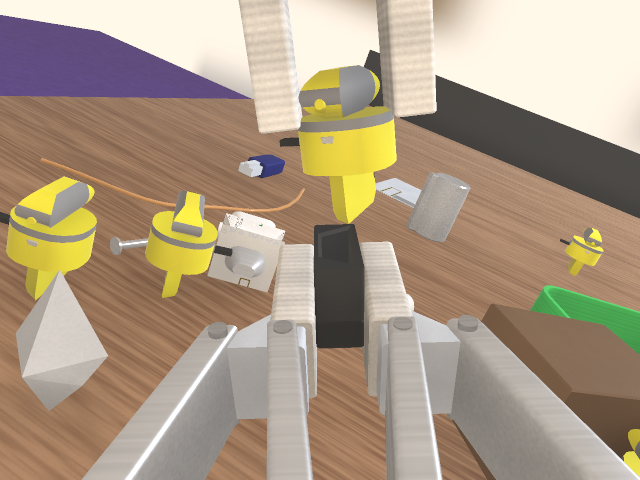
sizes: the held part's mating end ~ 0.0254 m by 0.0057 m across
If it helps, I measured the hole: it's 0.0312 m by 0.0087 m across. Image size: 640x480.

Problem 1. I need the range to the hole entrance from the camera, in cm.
14.8 cm
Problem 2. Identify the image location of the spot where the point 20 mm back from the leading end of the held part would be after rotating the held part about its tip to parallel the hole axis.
(353, 144)
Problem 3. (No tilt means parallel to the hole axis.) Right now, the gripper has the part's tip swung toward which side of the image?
Right
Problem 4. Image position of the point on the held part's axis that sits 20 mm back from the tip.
(347, 145)
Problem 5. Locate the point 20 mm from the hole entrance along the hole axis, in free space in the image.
(335, 176)
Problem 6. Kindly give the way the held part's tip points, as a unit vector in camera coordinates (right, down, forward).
[0.12, 0.93, 0.34]
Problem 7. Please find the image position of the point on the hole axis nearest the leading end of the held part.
(335, 218)
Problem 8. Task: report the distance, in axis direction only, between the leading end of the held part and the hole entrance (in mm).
7.8
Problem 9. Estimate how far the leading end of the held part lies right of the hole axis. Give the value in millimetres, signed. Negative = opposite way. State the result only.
5.4
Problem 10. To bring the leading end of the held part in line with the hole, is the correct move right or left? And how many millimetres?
5.4 mm left
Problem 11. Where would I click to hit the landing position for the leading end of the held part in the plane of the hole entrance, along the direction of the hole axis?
(354, 236)
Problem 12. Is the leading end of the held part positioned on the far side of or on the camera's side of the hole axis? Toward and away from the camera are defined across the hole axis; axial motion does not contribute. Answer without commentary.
far side
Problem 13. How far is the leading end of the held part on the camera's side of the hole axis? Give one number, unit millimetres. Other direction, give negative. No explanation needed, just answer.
-6.3
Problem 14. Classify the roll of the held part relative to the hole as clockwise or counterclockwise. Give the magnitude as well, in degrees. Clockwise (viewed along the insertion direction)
24.7° clockwise
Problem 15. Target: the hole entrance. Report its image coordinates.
(336, 243)
